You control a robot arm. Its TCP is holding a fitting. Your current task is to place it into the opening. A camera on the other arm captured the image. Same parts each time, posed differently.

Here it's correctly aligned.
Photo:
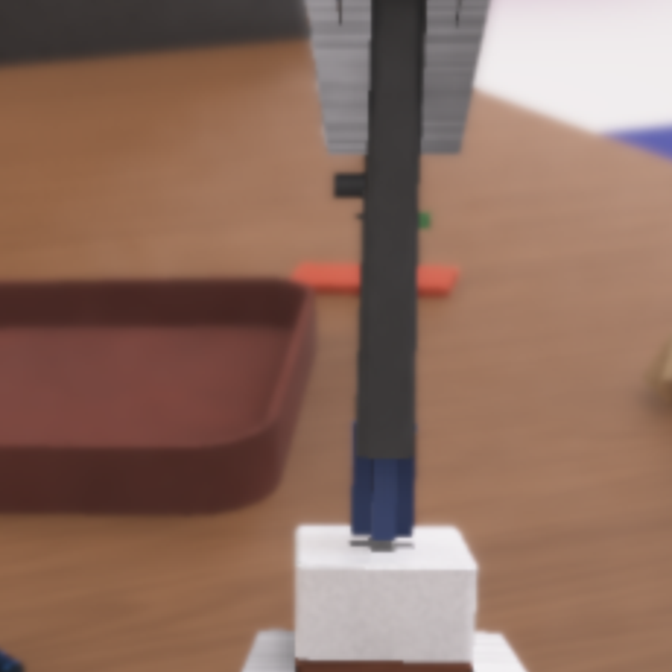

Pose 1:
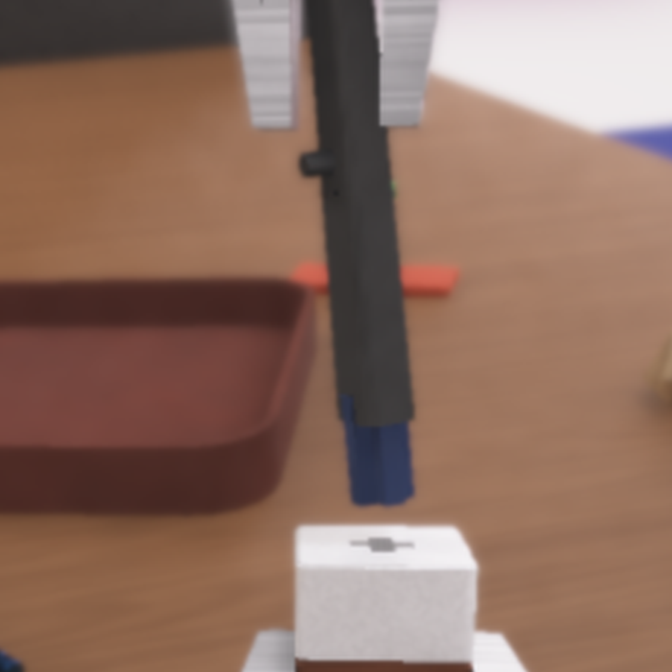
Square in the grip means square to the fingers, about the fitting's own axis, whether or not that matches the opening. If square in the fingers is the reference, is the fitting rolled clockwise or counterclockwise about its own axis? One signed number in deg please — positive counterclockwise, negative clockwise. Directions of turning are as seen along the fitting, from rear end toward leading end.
29
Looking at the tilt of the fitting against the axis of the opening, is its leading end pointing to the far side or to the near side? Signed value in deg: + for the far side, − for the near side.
1
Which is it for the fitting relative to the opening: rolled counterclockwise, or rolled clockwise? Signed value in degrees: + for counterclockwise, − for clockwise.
23
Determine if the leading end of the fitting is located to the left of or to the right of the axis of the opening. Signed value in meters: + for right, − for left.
0.0000
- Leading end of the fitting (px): x=382, y=501
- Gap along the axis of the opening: 0.0039 m

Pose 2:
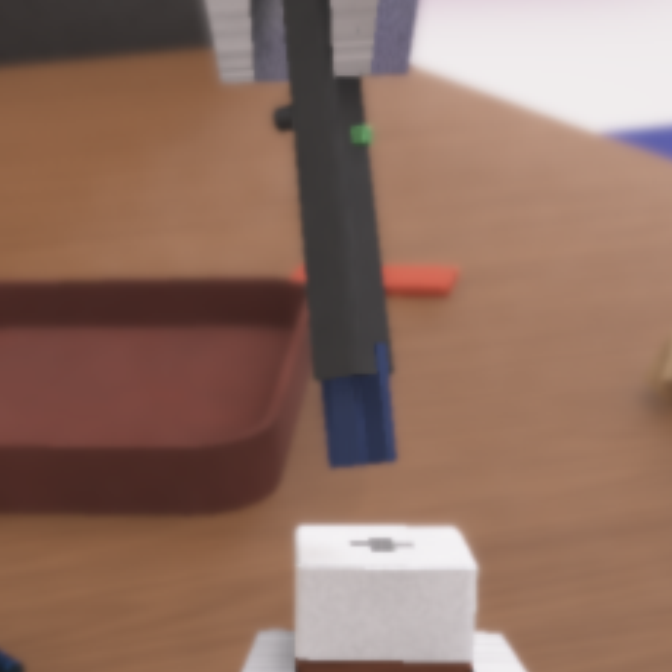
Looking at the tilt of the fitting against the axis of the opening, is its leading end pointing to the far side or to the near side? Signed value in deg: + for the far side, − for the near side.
-9
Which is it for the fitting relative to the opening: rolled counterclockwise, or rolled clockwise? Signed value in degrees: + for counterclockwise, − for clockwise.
-27
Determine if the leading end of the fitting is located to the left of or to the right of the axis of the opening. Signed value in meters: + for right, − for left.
-0.0021
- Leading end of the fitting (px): x=363, y=465
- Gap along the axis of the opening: 0.0093 m

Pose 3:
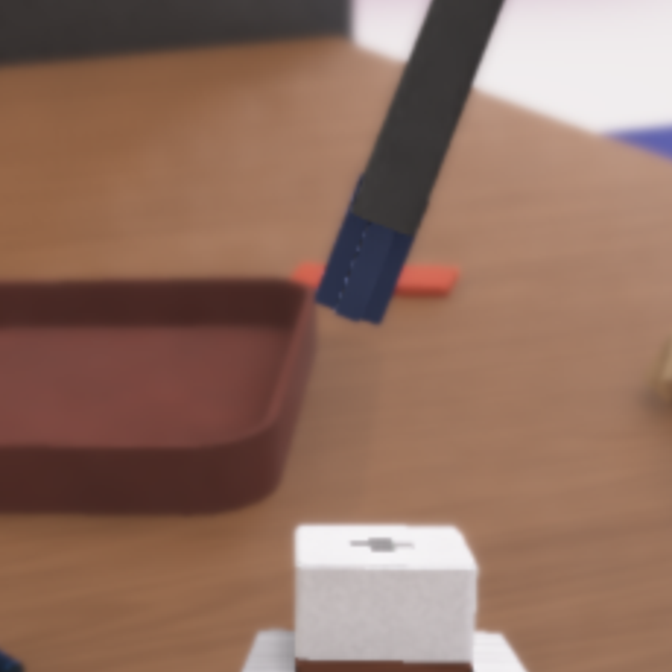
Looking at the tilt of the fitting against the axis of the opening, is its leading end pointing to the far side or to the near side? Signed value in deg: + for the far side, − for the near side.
7
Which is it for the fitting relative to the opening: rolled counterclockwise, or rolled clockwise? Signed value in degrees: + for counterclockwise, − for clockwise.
0
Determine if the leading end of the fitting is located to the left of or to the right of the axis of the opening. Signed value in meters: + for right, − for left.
-0.0039
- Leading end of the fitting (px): x=346, y=312
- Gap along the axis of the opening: 0.0252 m

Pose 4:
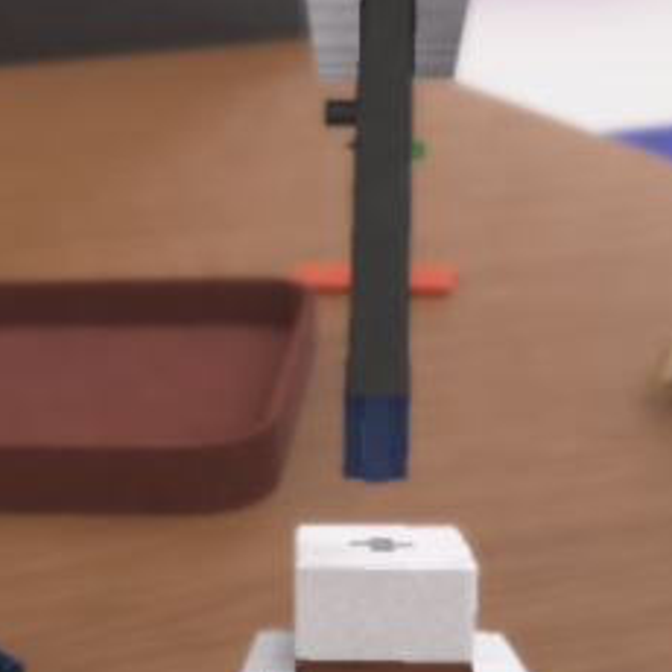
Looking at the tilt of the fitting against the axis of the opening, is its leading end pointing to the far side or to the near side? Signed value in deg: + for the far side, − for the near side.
0
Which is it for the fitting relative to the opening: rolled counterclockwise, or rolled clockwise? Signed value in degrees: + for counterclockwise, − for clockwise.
-1
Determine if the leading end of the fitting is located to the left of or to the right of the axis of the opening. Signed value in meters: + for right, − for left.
-0.0009
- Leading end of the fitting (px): x=374, y=477
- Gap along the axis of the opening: 0.0078 m

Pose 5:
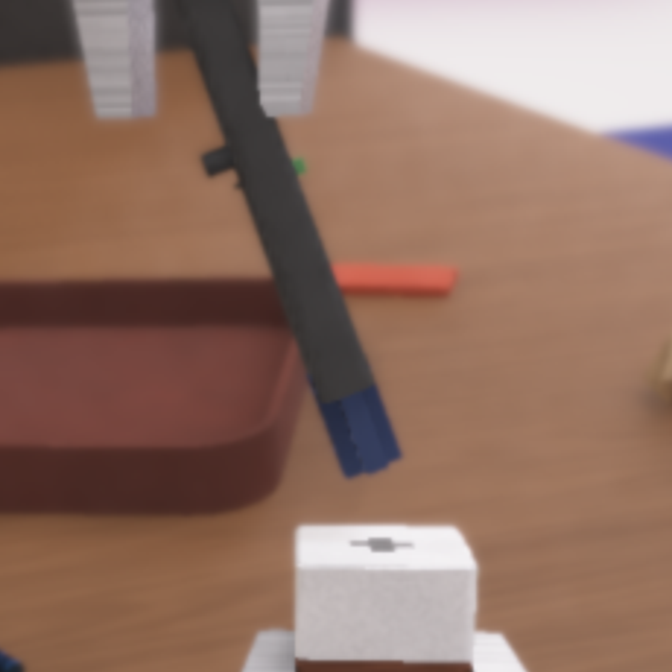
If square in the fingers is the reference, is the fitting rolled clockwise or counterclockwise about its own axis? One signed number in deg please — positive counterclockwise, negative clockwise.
16
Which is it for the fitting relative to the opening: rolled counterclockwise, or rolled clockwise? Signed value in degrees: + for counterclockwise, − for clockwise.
7
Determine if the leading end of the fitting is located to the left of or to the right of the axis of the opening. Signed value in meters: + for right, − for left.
-0.0011
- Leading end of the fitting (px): x=373, y=467
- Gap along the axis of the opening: 0.0074 m

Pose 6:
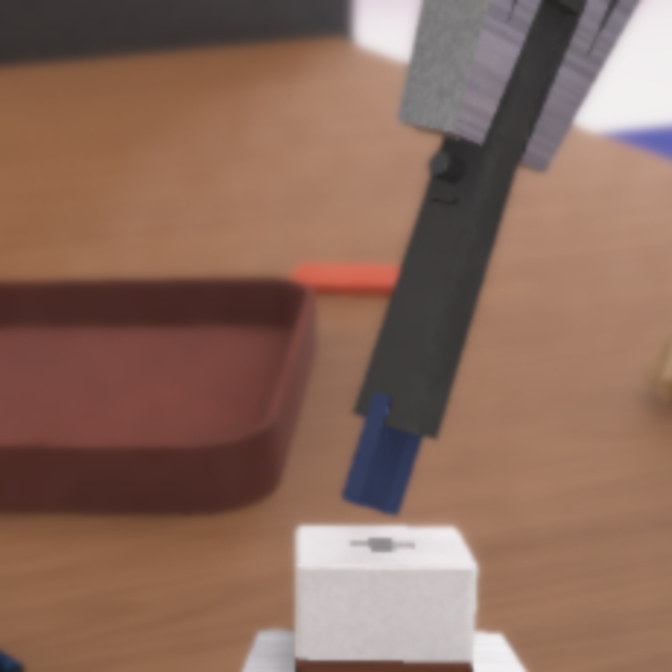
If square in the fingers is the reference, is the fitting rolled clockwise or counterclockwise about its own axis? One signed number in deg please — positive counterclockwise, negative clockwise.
8
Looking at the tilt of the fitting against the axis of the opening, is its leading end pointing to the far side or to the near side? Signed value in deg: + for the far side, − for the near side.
-6
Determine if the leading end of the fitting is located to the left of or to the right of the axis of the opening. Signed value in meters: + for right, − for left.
-0.0014
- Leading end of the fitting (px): x=369, y=506
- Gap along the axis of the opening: 0.0034 m

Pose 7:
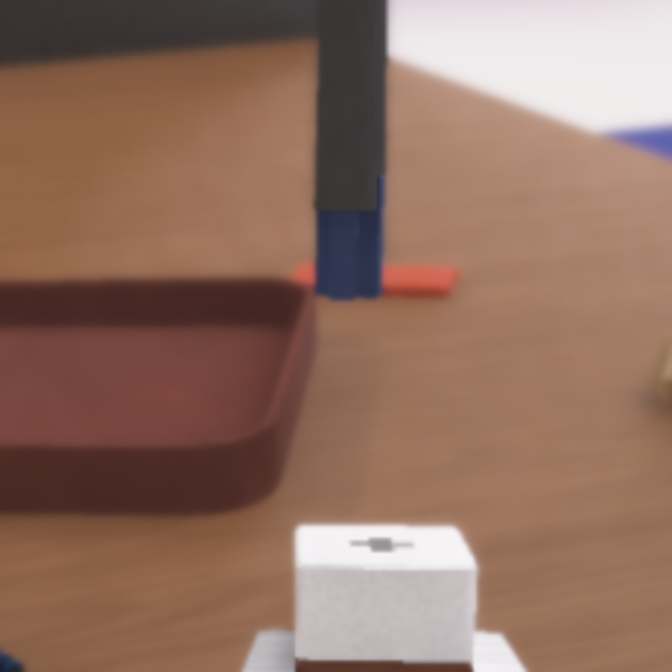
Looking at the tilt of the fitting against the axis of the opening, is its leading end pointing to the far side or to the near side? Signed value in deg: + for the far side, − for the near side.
5
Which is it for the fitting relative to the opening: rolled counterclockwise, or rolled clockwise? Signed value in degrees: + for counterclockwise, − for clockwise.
-15
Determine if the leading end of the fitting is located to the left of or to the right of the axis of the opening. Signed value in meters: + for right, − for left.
-0.0040
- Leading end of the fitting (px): x=348, y=296
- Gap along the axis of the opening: 0.0258 m
